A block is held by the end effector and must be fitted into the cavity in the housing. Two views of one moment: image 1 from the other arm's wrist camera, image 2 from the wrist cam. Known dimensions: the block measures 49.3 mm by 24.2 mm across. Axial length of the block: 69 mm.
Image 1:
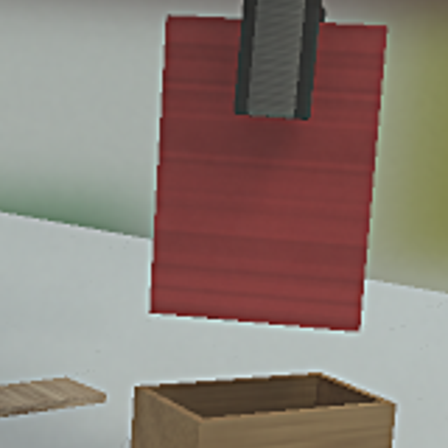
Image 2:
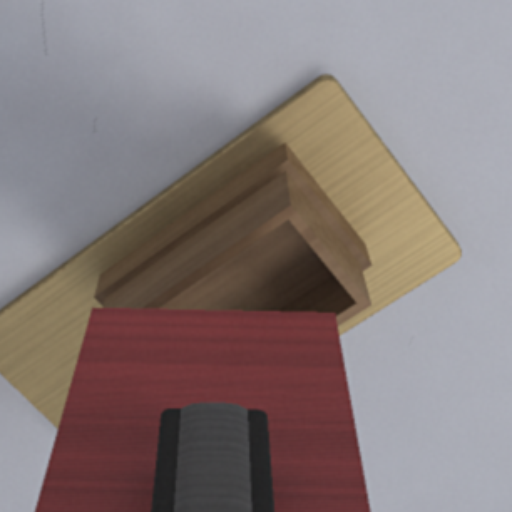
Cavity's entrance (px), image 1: (265, 394)
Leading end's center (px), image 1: (257, 313)
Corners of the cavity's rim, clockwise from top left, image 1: (147, 388), (318, 374), (382, 401), (203, 418)
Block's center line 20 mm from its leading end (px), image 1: (263, 231)
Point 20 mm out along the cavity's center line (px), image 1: (272, 314)
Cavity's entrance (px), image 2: (231, 323)
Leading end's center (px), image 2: (212, 359)
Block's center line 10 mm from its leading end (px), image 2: (211, 387)
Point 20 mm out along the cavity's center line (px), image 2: (231, 372)
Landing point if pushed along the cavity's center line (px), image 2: (214, 312)
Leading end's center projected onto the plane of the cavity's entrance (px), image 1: (250, 390)

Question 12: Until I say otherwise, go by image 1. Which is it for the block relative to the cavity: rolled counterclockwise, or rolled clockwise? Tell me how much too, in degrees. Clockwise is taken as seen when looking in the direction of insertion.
39° clockwise

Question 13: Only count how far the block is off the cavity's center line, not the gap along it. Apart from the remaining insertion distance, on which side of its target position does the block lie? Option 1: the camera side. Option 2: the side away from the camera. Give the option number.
2

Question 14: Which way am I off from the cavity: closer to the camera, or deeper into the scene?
Deeper into the scene.

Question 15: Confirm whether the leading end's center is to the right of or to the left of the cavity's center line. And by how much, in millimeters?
4 mm left

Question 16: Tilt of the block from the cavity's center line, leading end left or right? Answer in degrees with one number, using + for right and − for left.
1
